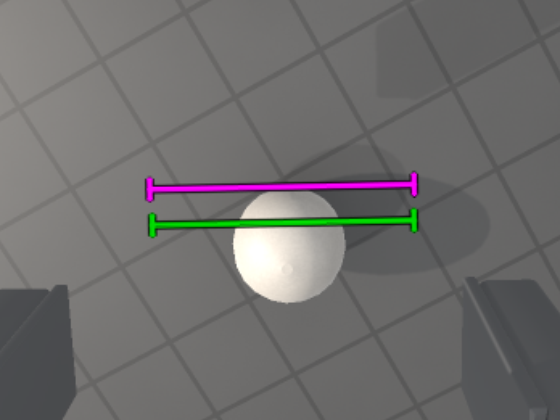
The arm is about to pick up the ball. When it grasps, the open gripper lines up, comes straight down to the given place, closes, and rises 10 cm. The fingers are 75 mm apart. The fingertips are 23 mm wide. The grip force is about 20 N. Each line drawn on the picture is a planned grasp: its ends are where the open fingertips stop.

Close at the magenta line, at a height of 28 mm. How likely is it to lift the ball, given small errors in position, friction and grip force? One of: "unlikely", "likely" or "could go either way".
unlikely
